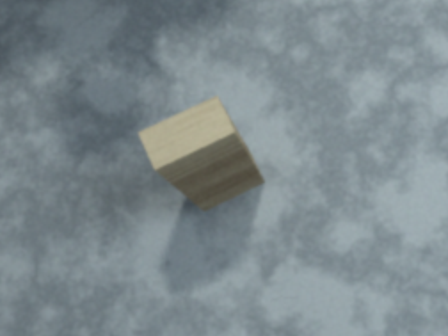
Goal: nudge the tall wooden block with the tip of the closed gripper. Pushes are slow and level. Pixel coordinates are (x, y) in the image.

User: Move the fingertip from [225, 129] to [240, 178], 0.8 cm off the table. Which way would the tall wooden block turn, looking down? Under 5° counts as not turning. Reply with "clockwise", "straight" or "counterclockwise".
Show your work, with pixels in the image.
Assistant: In the image, it goes mostly down.
The center of mass is at [210, 160]. Projected to the push's height, it's at [225, 180].
The push's line passes right of the center of mass.
Pushing down, right of the center of mass, turns it clockwise.
Answer: clockwise
